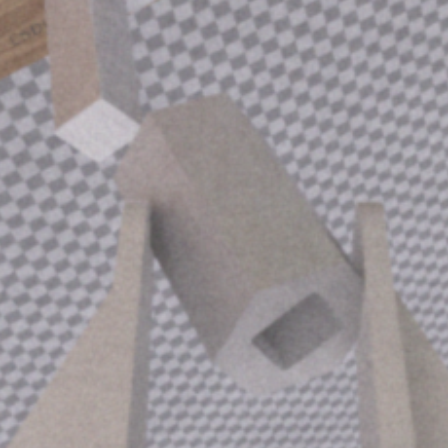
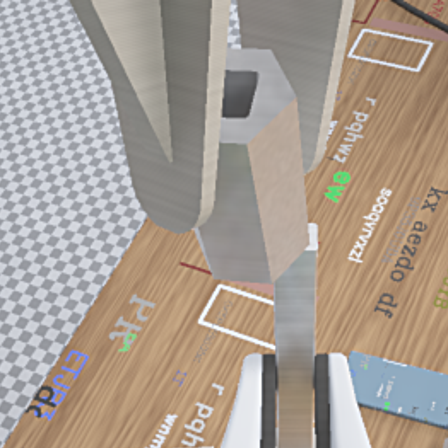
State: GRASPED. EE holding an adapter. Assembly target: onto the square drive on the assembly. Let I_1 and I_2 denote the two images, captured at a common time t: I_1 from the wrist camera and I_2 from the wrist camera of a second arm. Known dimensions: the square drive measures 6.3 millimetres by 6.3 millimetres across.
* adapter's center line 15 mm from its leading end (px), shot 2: (235, 158)
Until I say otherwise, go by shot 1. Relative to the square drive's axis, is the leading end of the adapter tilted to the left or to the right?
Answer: left
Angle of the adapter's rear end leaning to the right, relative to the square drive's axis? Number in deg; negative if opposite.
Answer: 15
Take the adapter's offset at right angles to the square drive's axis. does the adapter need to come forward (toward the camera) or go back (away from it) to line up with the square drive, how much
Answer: forward, 1 mm
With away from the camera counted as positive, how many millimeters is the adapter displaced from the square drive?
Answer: 1 mm
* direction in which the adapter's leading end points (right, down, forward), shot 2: [0.10, 0.43, 0.90]
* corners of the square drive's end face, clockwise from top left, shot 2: (272, 223), (316, 223), (317, 250), (271, 250)
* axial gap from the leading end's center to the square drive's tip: 4 mm
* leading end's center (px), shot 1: (187, 154)
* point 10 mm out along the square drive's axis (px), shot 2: (294, 173)
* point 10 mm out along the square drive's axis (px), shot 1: (108, 210)
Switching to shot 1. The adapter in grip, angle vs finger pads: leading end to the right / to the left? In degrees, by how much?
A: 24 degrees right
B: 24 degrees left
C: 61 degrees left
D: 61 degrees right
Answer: B
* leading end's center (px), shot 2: (252, 241)
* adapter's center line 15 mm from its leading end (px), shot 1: (252, 258)
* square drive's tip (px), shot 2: (294, 236)
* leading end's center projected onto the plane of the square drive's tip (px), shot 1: (183, 127)
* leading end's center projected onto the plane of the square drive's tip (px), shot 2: (253, 262)
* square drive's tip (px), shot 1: (99, 131)
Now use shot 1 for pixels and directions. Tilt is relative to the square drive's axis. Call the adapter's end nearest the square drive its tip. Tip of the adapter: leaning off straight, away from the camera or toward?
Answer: Away
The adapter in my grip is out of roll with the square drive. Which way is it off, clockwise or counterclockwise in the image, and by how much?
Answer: Clockwise, by 10°.
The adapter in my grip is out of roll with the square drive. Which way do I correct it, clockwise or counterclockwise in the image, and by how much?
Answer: Counterclockwise, by 10°.
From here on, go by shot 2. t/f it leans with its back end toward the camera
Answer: true
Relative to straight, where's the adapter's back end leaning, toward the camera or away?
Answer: It's leaning toward the camera.
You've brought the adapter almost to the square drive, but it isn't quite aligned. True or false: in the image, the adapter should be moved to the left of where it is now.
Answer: False
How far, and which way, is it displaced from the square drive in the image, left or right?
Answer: 6 mm left
